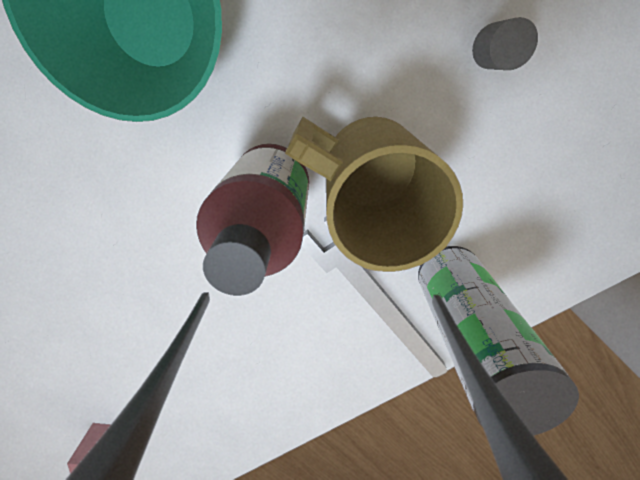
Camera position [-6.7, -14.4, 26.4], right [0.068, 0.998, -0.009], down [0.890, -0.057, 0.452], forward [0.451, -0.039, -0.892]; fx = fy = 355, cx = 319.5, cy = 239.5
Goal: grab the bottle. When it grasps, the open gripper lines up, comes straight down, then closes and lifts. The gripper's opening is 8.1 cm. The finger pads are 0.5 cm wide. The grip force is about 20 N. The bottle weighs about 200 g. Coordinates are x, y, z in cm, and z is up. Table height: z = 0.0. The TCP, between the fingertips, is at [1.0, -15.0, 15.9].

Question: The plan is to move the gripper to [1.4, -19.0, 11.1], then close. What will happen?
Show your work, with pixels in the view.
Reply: Open fingertips: [159, 249] and [323, 251]
Their height above the table: 11.1 cm
Way in: clear.
The fingers overlap it by 1.8 cm from their tips.
Width at the pads: 2.7 cm
Once gripped, the pads press on it head-on.
Weight: about 200 g
Center of mass: [260, 207], 0.1 cm horizontally from the middle of where it's gripped
The pads can hold that.
Answer: It's held firmly, and lifts cleanly.

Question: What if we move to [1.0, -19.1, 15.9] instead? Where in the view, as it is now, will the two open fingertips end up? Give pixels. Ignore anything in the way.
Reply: [98, 301] and [317, 304]

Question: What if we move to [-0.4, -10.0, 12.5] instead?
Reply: [341, 217] and [531, 219]

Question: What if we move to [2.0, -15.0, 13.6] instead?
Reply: [229, 284] and [416, 286]

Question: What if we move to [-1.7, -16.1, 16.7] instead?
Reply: [150, 243] and [410, 246]

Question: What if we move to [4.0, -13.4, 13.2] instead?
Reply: [271, 313] and [445, 315]

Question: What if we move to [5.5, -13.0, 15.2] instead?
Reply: [279, 369] and [465, 372]

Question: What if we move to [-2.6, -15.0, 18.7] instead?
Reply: [147, 246] and [474, 250]

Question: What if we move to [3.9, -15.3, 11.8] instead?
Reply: [238, 295] and [399, 297]
